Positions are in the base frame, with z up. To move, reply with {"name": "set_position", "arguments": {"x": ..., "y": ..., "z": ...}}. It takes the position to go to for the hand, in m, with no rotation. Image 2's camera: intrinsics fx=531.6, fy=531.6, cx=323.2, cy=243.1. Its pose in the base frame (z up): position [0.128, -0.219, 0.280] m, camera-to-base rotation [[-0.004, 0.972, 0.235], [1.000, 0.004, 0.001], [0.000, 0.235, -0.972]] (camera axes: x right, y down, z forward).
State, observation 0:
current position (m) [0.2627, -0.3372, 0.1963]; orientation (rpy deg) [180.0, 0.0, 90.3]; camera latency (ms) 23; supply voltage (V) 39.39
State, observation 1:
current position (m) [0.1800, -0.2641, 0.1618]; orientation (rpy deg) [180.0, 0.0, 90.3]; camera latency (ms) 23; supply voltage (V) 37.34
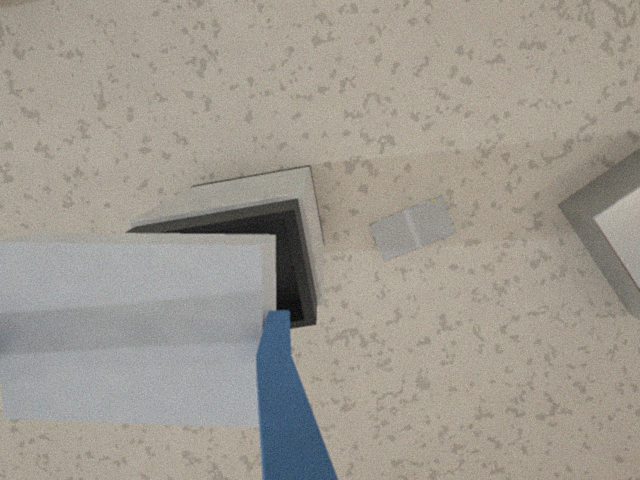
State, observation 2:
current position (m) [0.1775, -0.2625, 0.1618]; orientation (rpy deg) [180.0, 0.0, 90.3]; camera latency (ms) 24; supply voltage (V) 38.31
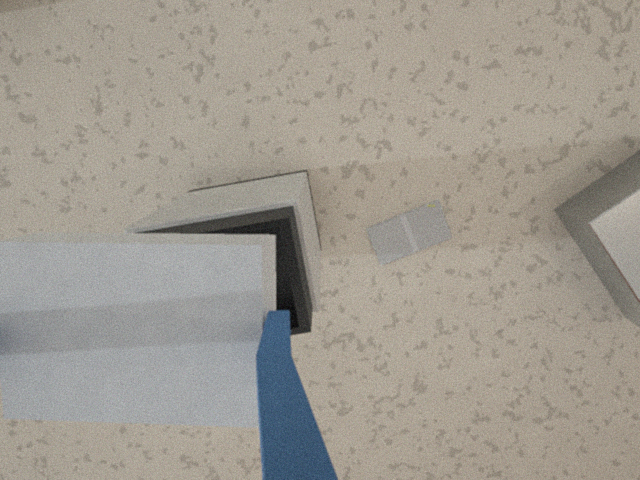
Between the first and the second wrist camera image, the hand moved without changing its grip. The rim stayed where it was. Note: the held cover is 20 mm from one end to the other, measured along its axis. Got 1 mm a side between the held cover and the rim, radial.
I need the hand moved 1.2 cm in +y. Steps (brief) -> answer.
Now at [0.1775, -0.2625, 0.1618]
Move by [0.0000, 0.0120, 0.0000]
x: 0.1775 + 0.0000 = 0.1775
y: -0.2625 + 0.0120 = -0.2505
z: 0.1618 + 0.0000 = 0.1618
=> {"name": "set_position", "arguments": {"x": 0.1775, "y": -0.2505, "z": 0.1618}}

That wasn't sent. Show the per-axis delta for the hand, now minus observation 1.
[-0.0025, 0.0016, 0.0000]

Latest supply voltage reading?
38.31 V

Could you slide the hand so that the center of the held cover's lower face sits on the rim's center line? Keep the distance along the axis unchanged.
{"name": "set_position", "arguments": {"x": 0.1809, "y": -0.2551, "z": 0.1618}}
